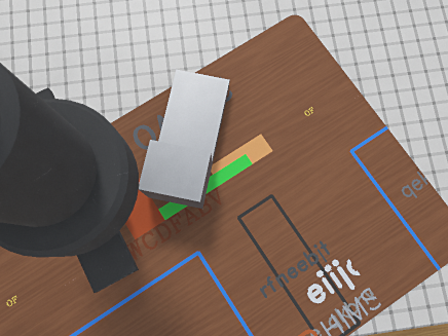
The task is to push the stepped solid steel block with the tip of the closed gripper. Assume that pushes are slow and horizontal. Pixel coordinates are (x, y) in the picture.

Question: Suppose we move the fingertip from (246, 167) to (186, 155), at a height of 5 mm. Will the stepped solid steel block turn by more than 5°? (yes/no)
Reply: no
